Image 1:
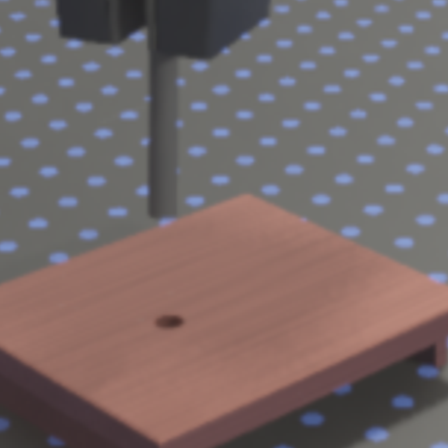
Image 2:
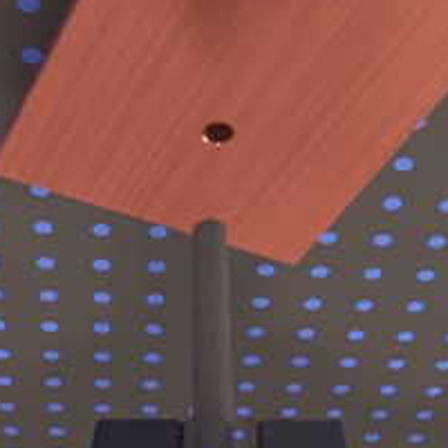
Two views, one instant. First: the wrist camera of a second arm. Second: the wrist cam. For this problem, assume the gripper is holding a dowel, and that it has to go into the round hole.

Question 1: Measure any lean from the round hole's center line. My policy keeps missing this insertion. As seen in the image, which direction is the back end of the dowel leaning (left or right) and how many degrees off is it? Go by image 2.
Right, 2 degrees

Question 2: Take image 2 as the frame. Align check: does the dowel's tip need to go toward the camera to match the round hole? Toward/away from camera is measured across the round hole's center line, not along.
no

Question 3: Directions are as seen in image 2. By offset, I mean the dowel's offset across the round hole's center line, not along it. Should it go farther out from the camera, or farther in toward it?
Farther out from the camera, 1 mm.
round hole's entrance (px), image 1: (169, 321)
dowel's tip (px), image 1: (162, 213)
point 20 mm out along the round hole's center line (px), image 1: (165, 205)
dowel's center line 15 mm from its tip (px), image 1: (163, 123)
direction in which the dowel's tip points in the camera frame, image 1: [-0.06, 0.89, 0.46]
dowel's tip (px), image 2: (209, 229)
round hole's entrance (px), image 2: (218, 133)
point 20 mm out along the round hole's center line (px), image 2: (216, 246)
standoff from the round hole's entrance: 18 mm
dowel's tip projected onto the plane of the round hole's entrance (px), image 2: (211, 128)
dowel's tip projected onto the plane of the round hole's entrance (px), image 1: (165, 317)
